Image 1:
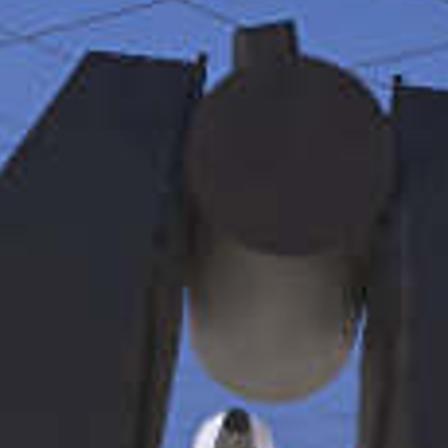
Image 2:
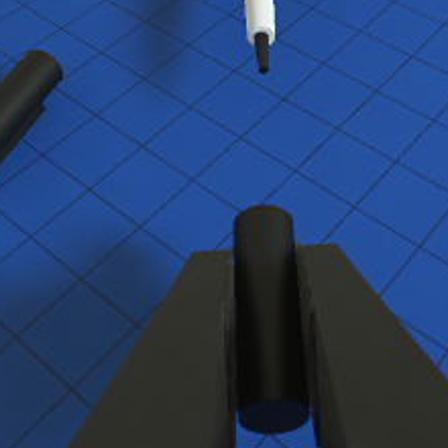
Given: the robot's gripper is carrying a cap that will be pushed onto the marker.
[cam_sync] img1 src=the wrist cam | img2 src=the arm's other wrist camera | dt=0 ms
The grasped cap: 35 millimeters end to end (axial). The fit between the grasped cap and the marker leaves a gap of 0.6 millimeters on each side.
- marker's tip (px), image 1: (236,421)
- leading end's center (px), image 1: (273,320)
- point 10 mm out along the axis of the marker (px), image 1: (238,392)
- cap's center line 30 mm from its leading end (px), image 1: (288,181)
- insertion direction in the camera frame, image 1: [-0.08, 0.30, 0.95]
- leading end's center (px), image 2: (263,222)
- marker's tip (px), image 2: (263,70)
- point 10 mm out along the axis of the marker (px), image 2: (265,103)
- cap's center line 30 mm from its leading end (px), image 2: (272,386)
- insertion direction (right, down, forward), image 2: [-0.05, -0.63, 0.77]
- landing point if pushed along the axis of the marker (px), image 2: (254,63)

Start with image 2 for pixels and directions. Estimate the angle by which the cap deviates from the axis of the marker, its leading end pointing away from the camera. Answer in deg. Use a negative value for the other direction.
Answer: 0

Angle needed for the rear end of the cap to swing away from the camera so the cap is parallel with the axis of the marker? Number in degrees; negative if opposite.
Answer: 0

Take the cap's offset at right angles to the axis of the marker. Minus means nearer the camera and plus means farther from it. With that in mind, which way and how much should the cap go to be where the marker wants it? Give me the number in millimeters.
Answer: +2.3 mm

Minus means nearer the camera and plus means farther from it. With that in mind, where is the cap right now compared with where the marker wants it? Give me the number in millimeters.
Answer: -2.3 mm

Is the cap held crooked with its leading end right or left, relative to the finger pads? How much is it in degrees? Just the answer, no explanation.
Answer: 0°

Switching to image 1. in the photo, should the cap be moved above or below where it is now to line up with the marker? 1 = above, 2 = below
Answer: 1

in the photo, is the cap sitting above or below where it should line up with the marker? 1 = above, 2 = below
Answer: 2
